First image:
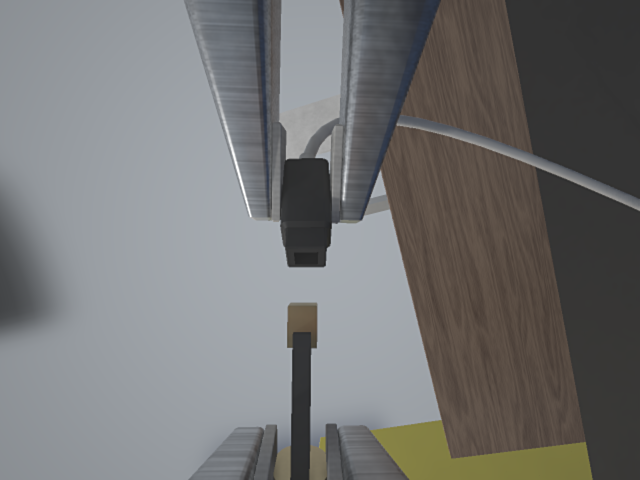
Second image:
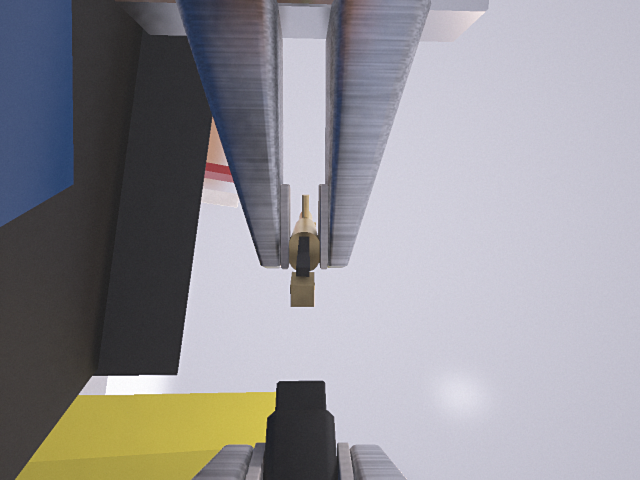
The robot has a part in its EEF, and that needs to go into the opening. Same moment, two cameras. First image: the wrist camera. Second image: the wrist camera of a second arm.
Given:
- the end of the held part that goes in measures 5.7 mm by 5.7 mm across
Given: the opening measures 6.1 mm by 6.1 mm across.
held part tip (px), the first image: [303, 304]
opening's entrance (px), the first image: [306, 258]
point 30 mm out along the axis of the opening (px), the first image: [305, 385]
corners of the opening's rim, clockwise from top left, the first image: [293, 252], [318, 252], [318, 264], [295, 264]
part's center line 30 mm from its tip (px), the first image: [301, 464]
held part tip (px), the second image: [302, 296]
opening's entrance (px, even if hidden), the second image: [301, 388]
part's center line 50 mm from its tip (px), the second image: [305, 234]
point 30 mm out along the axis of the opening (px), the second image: [301, 278]
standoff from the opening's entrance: 16.9 mm
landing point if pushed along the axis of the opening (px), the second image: [302, 368]
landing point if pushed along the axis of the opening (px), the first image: [303, 234]
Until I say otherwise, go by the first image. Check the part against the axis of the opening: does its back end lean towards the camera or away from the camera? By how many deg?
away, 29.0°
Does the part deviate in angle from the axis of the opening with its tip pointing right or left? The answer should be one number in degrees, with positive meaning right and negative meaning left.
0.2
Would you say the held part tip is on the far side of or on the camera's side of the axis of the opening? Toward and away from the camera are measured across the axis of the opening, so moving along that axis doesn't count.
camera's side
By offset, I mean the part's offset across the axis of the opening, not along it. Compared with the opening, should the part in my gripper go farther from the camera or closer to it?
It should go farther from the camera.
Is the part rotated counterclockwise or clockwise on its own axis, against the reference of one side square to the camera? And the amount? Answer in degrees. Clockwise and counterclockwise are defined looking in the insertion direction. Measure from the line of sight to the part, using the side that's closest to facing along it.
counterclockwise, 2.1°
